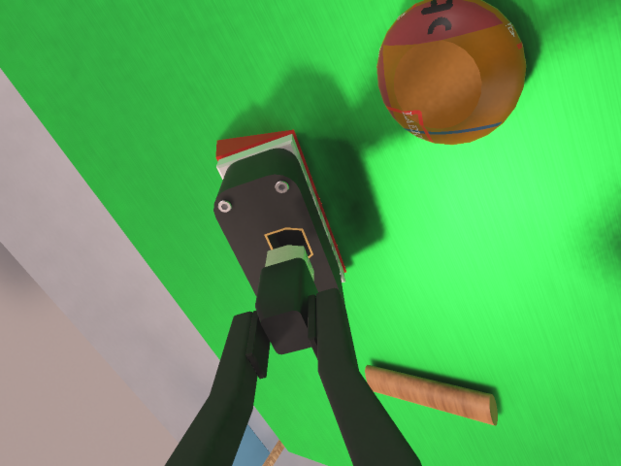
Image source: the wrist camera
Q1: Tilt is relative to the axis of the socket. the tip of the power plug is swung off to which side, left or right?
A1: right
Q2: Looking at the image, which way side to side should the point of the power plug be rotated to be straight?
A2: Left
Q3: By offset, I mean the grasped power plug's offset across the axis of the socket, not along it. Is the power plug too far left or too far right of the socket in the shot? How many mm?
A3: Right, 1 mm
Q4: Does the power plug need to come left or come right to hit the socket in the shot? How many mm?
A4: Left, 1 mm
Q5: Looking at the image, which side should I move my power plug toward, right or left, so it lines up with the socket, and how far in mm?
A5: Left, 1 mm
